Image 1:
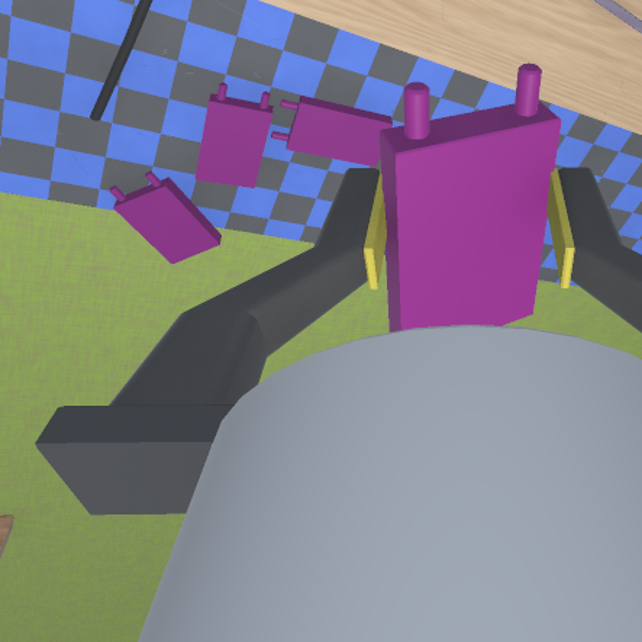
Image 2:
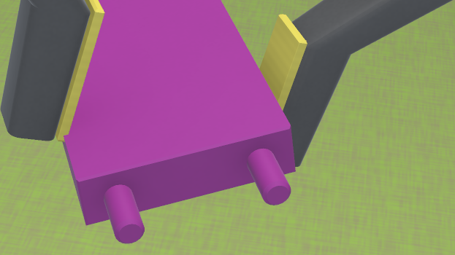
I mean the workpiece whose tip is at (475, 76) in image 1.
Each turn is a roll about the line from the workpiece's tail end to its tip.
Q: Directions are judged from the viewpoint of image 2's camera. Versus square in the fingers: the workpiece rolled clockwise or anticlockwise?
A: anticlockwise
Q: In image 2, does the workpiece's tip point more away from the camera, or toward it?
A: toward
